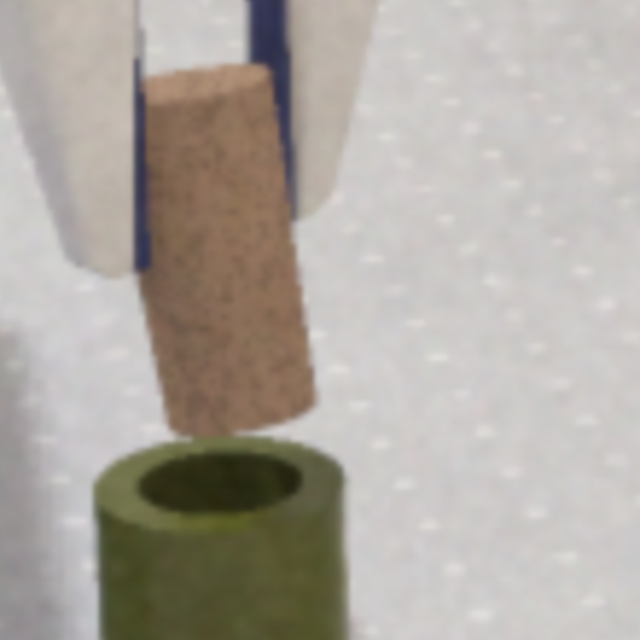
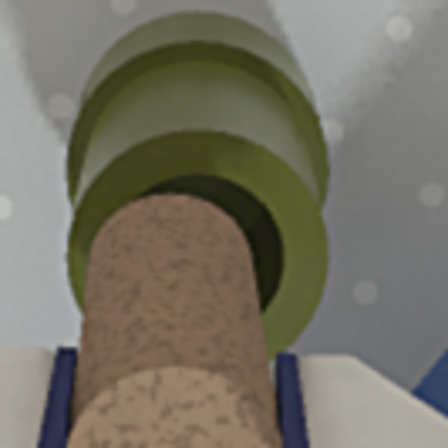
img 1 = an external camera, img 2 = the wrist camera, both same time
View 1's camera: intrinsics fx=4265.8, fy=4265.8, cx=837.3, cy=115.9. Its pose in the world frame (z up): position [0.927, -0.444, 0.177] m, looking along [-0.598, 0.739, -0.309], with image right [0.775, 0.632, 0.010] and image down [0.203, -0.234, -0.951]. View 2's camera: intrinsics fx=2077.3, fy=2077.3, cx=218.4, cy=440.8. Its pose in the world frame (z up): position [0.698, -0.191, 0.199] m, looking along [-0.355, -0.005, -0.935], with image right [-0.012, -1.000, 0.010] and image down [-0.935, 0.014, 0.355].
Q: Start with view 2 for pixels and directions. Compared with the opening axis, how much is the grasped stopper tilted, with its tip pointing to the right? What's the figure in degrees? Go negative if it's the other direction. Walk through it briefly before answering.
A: Tip at (170, 269)
20 mm back along its center line: (173, 382)
If it were straight, that would be at (167, 340)
The difference has a component of 6.9 px to the right
At about 12.8 px/mm, that's 6.9 / 12.8 = 0.5 mm
Its rear end leans asin(0.5 / 20) = 1° that way, so its tip points to the left
Answer: -1
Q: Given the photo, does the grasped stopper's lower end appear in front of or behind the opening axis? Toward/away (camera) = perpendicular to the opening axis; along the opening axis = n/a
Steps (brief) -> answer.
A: View 2: tip at (170, 269), opening at (197, 259)
View 1: tip at (243, 413), opening at (219, 482)
Let g be the gap along the axis, d the offset away from view 2's camera, and s the offset to the right in view 2
s ≈ -2.4 mm
In view 2 it looks 0.9 mm out along the axis: 0.27 g + 0.96 d + 0.02 s = 0.9
In view 1 it looks 6.4 mm out along the axis: 0.92 g + 0.3 d - 0.25 s = 6.4
Solving: g = 6.6 mm, d = -0.9 mm
Answer: In front
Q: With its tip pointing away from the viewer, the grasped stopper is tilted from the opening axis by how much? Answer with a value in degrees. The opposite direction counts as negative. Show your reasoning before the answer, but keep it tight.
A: If it were straight, the grasped stopper would be seen about 16° from end-on
It's seen about 26° from end-on
Its rear end leans 26 - 16 = 10° away from the viewer, so its tip points toward the viewer
Answer: -10
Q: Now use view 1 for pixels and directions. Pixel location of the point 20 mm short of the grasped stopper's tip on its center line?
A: (206, 210)
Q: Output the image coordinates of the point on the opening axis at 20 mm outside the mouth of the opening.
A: (212, 284)
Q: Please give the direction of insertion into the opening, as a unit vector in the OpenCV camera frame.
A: [-0.01, 0.95, 0.31]
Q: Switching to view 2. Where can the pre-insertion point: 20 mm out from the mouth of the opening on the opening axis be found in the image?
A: (197, 326)
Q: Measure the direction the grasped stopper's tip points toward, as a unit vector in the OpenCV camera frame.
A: [-0.03, -0.51, 0.86]
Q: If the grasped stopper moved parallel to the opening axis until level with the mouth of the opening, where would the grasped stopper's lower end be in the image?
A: (171, 249)
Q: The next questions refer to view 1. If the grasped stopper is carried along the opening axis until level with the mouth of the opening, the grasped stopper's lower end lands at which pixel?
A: (245, 477)
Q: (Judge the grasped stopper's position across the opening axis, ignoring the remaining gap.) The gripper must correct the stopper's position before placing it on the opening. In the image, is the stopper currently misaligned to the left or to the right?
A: To the right
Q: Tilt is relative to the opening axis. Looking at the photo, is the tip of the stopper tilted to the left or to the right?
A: To the right.
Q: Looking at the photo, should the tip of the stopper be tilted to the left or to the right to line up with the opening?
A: To the left.
